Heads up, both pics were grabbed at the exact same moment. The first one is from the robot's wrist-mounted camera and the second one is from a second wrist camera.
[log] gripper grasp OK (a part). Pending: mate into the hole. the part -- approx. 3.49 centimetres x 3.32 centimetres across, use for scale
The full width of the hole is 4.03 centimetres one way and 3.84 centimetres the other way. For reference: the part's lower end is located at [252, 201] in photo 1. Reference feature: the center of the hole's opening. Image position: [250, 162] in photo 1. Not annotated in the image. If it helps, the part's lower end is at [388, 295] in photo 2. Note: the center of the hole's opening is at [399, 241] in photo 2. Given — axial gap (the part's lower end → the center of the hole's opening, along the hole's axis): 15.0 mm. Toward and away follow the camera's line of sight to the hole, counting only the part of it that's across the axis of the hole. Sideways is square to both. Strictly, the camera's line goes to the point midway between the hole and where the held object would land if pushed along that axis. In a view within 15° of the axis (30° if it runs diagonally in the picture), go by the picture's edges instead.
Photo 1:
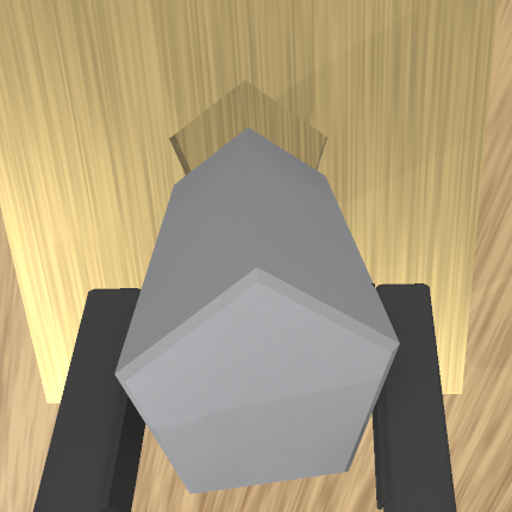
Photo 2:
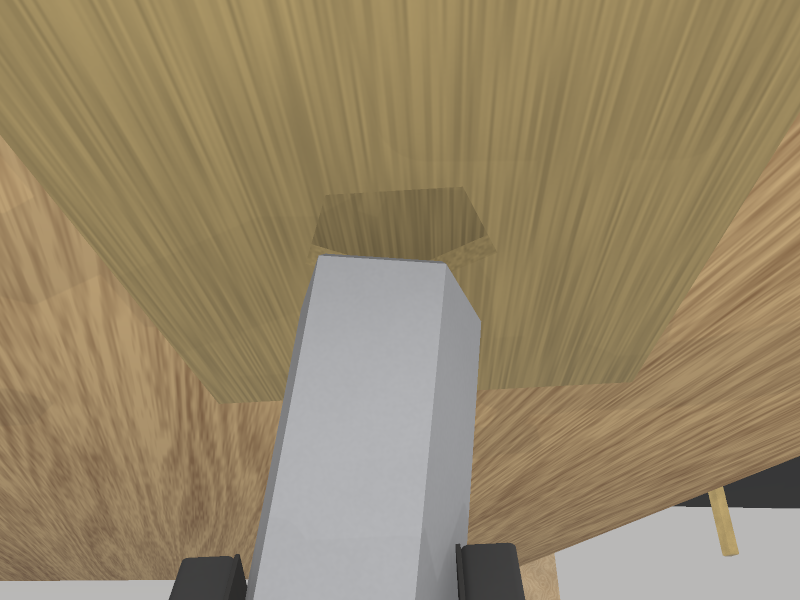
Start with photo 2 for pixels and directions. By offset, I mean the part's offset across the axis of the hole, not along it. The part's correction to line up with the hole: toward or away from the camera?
Away

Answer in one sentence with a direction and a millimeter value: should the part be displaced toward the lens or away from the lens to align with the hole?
It should be displaced 5.0 mm away from the lens.

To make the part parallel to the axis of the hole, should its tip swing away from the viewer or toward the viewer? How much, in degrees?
0°

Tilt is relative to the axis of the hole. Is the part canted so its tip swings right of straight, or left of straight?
Right

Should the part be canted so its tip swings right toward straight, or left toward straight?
Left

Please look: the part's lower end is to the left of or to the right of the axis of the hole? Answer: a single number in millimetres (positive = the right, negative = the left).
-2.4
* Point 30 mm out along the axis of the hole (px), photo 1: [232, 204]
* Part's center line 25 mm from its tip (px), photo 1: [255, 246]
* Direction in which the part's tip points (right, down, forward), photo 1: [-0.17, -0.36, 0.92]
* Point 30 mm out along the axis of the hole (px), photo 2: [404, 380]
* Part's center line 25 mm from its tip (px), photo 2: [371, 424]
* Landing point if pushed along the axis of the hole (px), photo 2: [386, 228]
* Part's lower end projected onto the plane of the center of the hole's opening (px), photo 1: [259, 180]

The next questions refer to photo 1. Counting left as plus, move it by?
4.0 mm

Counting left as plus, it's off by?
-4.0 mm

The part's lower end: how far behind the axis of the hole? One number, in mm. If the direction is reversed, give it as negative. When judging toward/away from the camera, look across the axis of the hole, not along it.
3.8

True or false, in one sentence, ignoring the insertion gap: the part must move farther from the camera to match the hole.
False, it must not move farther from the camera.
